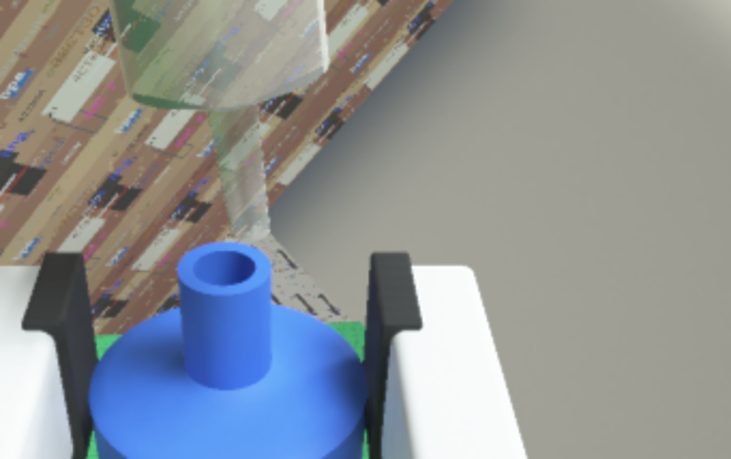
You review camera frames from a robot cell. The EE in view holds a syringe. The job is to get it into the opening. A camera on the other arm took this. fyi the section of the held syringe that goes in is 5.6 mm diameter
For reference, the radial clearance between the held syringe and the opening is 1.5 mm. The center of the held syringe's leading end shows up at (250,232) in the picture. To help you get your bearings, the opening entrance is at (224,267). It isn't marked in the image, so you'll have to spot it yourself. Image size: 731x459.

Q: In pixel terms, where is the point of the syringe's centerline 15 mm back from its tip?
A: (232,107)
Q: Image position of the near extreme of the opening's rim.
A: (224,285)
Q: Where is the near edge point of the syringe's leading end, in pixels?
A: (250,241)
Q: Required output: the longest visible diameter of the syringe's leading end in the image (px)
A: 38 px
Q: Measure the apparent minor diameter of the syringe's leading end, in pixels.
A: 16 px
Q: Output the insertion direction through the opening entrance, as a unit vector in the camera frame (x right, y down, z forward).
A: [0.00, 0.78, 0.63]
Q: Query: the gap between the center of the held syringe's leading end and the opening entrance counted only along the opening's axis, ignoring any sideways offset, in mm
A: 14.2 mm
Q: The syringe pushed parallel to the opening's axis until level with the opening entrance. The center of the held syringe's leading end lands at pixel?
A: (252,329)
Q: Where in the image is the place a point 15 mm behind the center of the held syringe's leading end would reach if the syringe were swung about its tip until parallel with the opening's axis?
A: (248,112)
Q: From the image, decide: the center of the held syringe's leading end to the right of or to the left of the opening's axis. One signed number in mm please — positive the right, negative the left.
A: 3.4
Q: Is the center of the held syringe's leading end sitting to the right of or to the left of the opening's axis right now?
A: Right
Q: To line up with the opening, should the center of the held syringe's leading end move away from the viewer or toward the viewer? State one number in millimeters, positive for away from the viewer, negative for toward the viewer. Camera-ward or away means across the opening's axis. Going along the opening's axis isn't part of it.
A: 13.9
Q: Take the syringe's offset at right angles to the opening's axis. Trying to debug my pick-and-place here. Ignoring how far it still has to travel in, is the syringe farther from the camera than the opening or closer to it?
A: Closer
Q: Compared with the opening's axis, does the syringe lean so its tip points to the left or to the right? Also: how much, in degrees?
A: Right, 7 deg
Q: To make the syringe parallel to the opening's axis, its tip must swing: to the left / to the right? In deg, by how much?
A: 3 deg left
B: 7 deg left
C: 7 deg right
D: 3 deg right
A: B
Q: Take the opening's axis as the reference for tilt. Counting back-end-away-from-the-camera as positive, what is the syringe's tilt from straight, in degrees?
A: 7 degrees
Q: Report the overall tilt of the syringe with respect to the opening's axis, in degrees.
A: 10 deg
